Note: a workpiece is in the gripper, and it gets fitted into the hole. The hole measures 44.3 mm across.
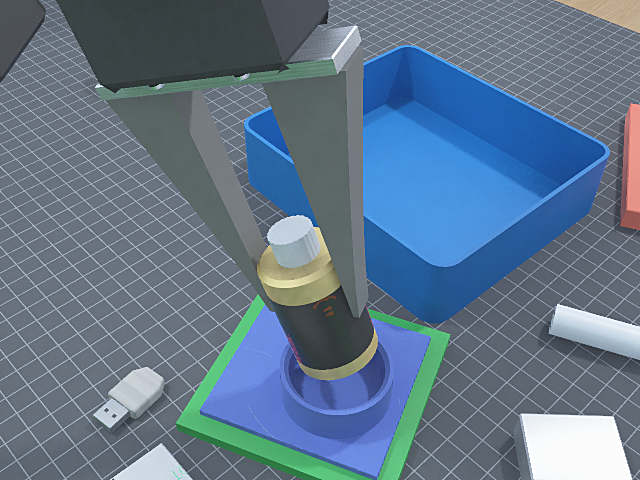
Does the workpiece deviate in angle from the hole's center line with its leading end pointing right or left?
right

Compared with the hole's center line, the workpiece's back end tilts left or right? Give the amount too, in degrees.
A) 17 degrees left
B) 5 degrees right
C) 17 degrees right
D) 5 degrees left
A

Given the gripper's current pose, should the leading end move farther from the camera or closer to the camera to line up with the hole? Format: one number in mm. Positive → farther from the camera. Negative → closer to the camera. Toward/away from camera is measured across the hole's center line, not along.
-1.7

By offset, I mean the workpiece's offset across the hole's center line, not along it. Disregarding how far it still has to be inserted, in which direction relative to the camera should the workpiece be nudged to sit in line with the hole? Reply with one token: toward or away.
toward

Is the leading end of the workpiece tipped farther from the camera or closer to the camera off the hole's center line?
closer

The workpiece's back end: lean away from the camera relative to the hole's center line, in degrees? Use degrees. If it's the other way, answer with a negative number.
+7
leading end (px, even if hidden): [338, 351]
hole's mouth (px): [336, 365]
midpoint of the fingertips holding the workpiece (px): [319, 306]
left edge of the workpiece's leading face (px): [303, 357]
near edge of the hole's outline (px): [335, 407]
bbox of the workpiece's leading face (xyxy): [303, 324, 374, 379]
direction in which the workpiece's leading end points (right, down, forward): [0.29, 0.77, 0.57]
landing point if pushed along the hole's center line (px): [338, 362]
